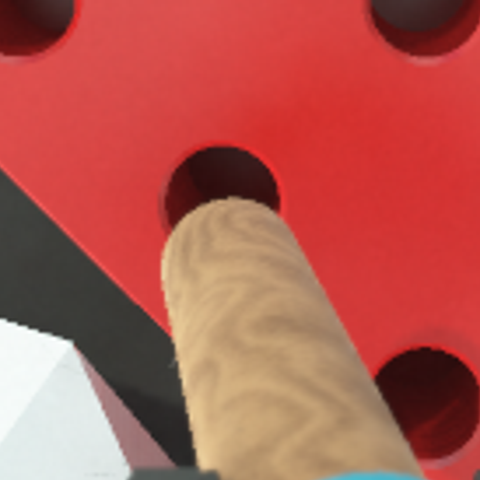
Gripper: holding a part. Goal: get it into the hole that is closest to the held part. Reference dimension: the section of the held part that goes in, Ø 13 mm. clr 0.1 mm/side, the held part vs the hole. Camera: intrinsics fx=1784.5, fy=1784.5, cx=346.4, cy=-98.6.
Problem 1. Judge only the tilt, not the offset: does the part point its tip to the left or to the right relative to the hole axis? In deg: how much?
left, 9°
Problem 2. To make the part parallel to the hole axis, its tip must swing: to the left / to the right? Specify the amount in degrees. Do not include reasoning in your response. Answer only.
right, 9°
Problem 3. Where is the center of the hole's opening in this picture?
(222, 203)
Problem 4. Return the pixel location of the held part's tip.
(231, 267)
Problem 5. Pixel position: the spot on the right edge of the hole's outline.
(279, 203)
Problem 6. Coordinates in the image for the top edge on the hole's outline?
(221, 146)
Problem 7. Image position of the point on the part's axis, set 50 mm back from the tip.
(298, 454)
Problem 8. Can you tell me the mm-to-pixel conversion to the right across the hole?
8.8
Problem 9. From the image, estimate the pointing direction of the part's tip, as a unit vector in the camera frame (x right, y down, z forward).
[-0.15, -0.04, 0.99]
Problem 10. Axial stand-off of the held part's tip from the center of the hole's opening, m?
Unclear from nearly end-on: probably 0.0220 to 0.0440 m. A look from the side would help.
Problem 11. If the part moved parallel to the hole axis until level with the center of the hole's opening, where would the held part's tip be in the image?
(252, 189)
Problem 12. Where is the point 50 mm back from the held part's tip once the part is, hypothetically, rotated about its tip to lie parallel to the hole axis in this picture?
(181, 451)
